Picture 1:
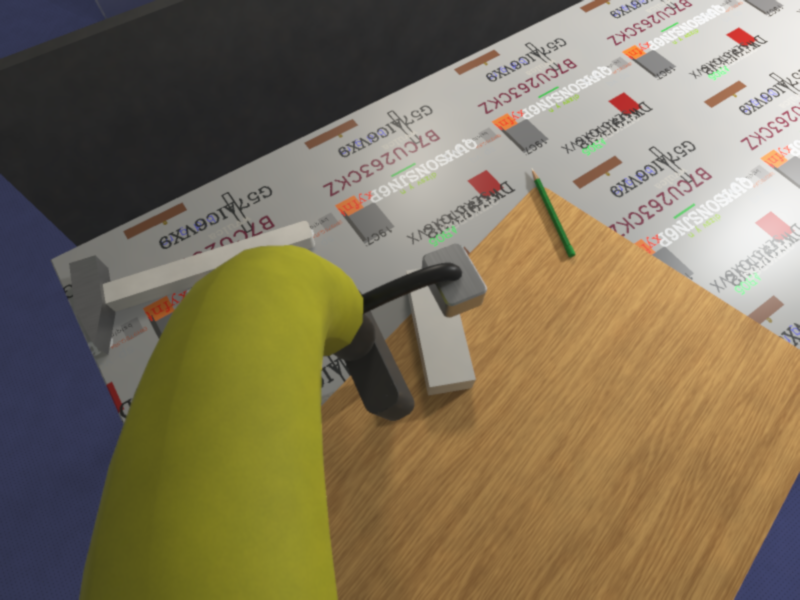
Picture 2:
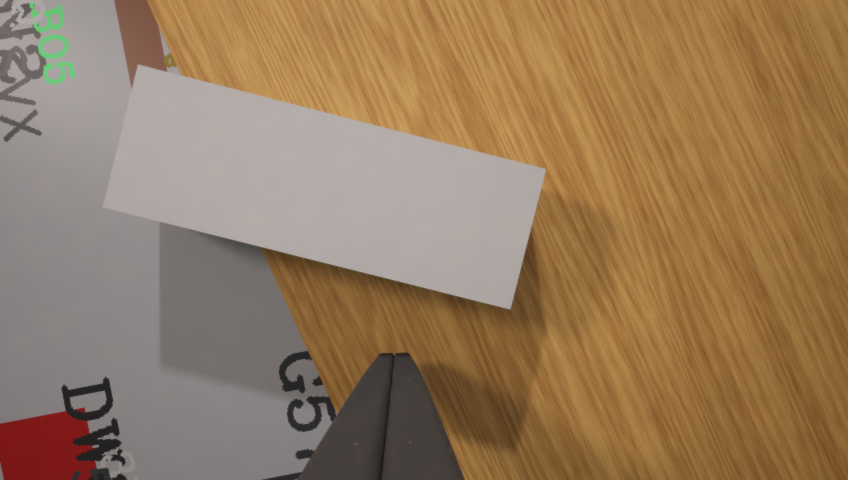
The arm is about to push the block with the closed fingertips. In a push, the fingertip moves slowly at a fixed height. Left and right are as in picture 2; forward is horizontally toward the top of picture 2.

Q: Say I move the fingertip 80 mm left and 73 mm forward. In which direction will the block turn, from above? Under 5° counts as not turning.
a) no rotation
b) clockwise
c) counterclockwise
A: b

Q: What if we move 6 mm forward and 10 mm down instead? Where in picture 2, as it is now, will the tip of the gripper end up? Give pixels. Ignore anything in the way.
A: [395, 338]

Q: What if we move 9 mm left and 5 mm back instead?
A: [370, 372]

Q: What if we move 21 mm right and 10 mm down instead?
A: [447, 353]

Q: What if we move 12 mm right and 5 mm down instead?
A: [427, 356]
